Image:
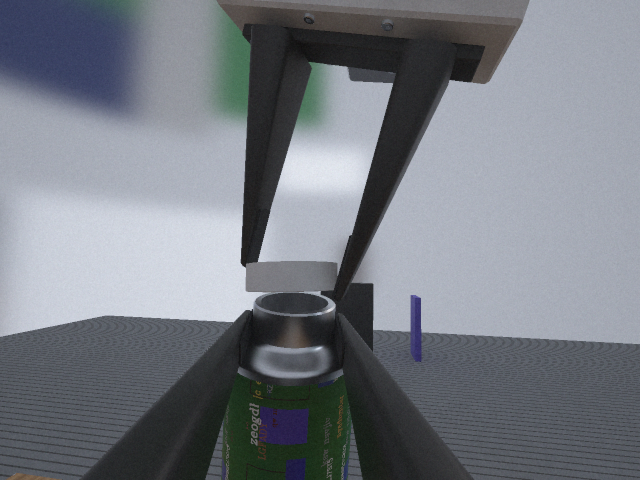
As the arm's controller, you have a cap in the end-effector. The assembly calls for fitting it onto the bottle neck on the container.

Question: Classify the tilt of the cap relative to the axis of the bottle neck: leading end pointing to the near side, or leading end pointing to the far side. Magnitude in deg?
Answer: near side, 12.4°
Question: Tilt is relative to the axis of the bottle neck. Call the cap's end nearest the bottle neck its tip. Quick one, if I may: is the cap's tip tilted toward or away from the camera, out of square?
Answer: Toward
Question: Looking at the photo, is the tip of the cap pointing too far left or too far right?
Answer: It's pointing too far right.
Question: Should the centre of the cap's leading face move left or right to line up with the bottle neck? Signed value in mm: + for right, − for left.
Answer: 2
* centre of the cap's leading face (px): (292, 290)
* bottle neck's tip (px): (295, 301)
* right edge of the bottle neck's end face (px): (333, 302)
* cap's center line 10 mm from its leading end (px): (292, 270)
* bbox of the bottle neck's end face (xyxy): [255, 291, 333, 314]
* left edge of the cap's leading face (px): (246, 291)
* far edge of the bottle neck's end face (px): (295, 291)
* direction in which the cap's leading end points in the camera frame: [0.02, 0.99, -0.14]
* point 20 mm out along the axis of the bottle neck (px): (297, 263)
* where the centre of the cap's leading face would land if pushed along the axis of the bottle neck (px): (291, 302)
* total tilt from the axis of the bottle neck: 12.8°
